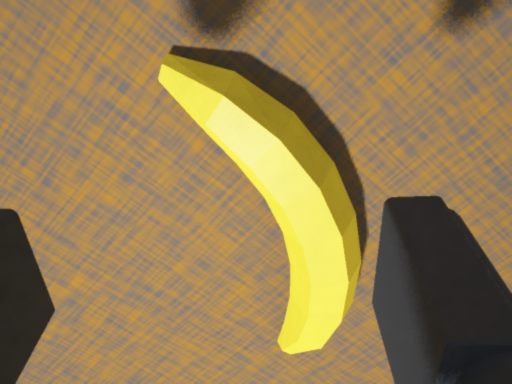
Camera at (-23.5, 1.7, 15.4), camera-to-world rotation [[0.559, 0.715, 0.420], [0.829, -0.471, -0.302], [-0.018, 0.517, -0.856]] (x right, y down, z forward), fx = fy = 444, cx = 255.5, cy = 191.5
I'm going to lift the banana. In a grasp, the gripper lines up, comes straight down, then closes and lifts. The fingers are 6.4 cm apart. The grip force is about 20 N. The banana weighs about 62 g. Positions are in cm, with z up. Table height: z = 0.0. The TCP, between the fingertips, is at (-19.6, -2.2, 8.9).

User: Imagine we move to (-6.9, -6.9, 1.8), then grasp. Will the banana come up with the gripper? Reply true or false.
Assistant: false

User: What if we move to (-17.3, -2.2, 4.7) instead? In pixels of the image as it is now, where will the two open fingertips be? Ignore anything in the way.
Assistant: (161, 222) and (382, 216)

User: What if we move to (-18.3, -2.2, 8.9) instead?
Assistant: (89, 306) and (406, 299)
